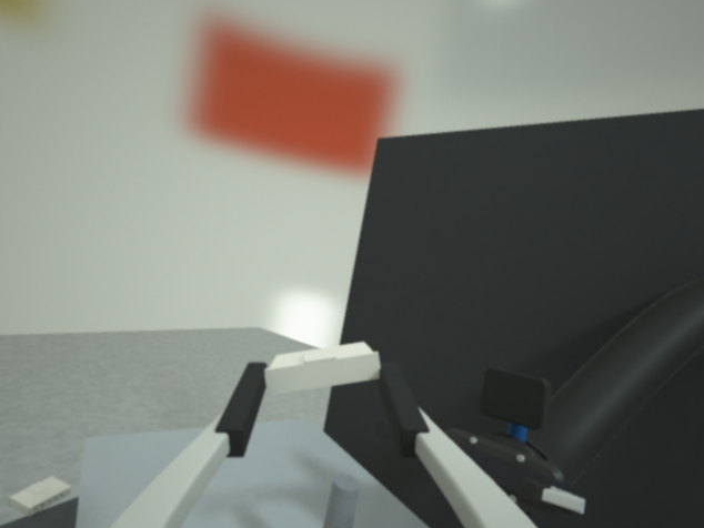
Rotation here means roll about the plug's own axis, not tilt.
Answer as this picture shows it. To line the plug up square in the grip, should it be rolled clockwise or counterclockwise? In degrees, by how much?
clockwise, 9°
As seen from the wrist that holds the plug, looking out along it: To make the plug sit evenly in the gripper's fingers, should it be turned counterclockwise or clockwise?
clockwise
